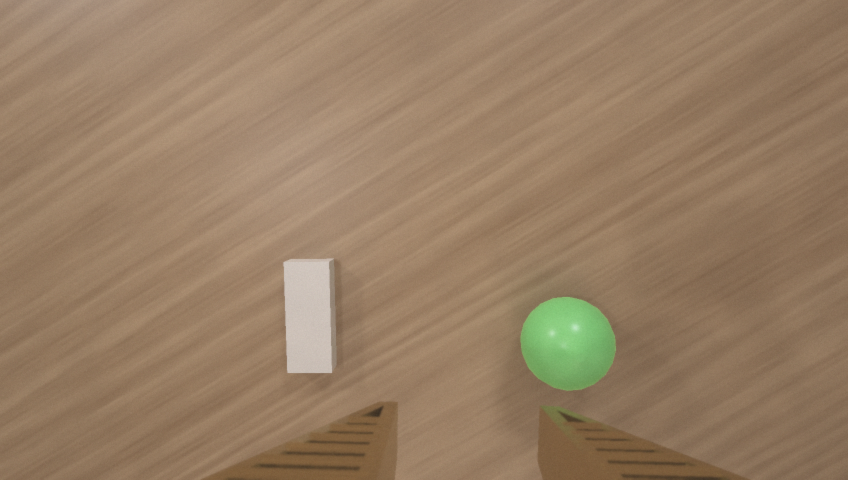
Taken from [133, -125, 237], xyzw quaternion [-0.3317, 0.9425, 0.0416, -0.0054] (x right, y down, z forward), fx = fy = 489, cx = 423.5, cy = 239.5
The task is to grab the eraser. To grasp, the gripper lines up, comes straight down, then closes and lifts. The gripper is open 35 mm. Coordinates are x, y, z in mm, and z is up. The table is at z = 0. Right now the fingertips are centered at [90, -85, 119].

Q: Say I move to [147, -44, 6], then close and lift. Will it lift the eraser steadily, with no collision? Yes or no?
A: Yes

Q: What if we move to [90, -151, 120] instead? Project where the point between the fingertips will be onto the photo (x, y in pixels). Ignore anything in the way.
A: [642, 226]

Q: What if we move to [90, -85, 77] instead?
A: [460, 373]

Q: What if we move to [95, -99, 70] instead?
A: [471, 326]

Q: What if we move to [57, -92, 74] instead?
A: [545, 413]
